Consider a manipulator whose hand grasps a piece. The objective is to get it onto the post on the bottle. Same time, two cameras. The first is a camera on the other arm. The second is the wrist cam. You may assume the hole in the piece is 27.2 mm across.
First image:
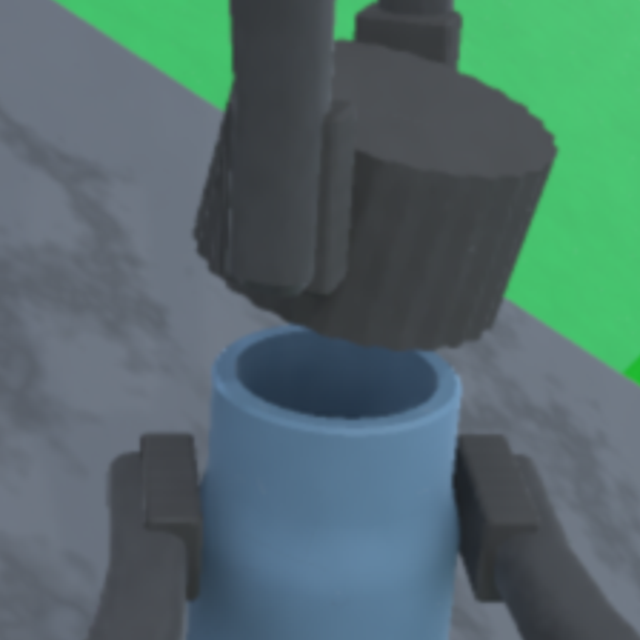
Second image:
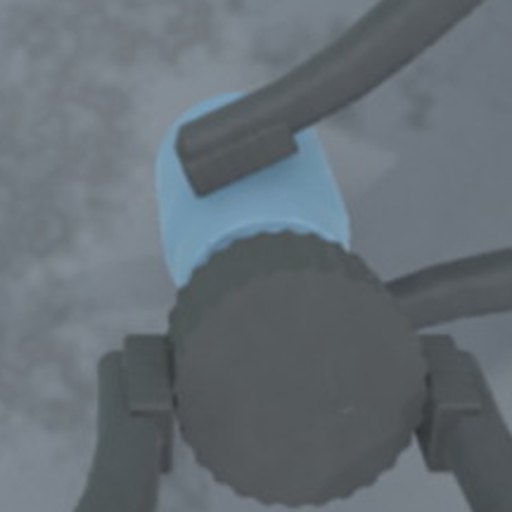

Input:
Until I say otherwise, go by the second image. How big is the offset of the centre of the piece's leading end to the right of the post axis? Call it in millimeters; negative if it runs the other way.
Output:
0.0

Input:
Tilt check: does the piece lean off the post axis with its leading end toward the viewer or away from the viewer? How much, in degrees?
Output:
Away, 12.0 degrees

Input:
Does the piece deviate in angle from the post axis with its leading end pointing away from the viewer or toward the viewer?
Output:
Away

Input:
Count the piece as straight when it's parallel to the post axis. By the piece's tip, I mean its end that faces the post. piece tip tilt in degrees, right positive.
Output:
-3.3

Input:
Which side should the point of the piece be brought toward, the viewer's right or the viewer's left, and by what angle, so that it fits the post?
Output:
The viewer's right, 3.3°
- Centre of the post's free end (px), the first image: (336,372)
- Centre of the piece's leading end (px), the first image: (344,267)
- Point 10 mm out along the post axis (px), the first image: (342,284)
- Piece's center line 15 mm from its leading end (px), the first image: (386,135)
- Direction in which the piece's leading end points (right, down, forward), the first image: [-0.22, 0.86, 0.47]
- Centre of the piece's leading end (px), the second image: (280,341)
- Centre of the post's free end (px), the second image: (270,298)
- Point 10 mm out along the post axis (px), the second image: (278,334)
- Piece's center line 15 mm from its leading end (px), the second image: (296,380)
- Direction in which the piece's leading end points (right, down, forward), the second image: [-0.04, -0.25, 0.97]
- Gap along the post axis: 11.9 mm
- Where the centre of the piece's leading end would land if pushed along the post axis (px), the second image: (270,297)
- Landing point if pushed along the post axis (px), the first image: (336,372)

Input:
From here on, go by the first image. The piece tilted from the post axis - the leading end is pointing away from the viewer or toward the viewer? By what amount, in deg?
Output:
Away, 3.6 degrees

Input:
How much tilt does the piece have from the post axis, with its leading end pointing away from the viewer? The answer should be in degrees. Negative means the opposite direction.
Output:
3.6

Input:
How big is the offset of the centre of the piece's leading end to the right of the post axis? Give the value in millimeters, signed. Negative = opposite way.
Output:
0.1

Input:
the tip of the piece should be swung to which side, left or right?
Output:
right
